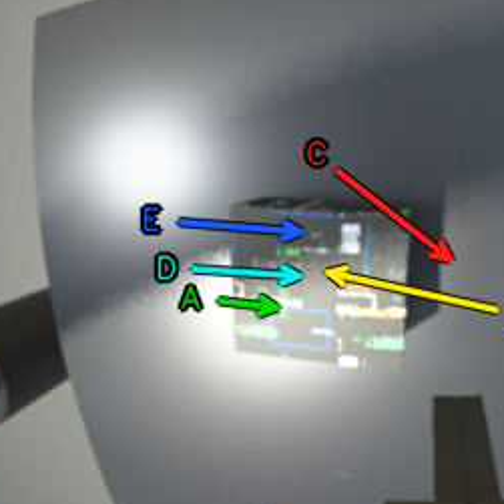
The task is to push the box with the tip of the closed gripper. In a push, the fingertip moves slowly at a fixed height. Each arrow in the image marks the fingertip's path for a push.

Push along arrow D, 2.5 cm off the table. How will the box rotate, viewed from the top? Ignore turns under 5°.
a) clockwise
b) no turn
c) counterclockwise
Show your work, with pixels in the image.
The push goes from [193, 269] to [298, 276].
In the image, it goes mostly right.
The center of mass is at [325, 276].
The push's line passes through the center of mass.
Pushing right, through the center of mass, slides it with almost no turn.
Answer: b
